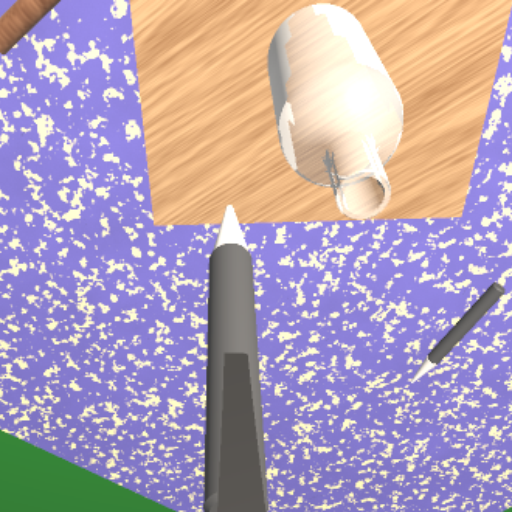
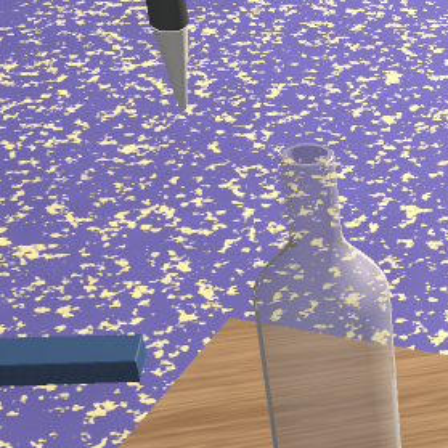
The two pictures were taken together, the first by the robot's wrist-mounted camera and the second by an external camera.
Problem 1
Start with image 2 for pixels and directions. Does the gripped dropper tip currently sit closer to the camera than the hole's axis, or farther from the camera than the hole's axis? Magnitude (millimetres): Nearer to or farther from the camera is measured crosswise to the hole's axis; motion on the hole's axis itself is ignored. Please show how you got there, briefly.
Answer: Image 2: tip at [183, 109], hole at [307, 154]
Image 1: tip at [229, 208], hole at [363, 196]
Let g be the gap along the axis, d the offset away from image 2's camera, and s the offset to the right in image 2
s ≈ -34.1 mm
In image 2 it looks 15.2 mm out along the axis: 0.89 g + 0.45 d + 0.02 s = 15.2
In image 1 it looks -10.6 mm out along the axis: 0.49 g - 0.87 d - 0.08 s = -10.6
Solving: g = 7.9 mm, d = 19.7 mm
Answer: farther, 19.7 mm
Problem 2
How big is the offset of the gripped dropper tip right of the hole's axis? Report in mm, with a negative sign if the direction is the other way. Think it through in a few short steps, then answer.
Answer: Tip at [183, 109], hole at [307, 154]
Gap along the axis ≈ 7.7 mm
Pushed straight in, it lands at [186, 132]
Its miss has a component of 116.5 px left
Scale that way ≈ 3.42 px/mm
Offset = 116.5 / 3.42 = 34.1 mm
Answer: -34.1
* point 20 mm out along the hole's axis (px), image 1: [375, 231]
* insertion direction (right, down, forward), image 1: [0.00, -0.67, 0.74]
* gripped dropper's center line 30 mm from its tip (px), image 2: [168, 14]
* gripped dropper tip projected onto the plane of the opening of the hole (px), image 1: [229, 195]
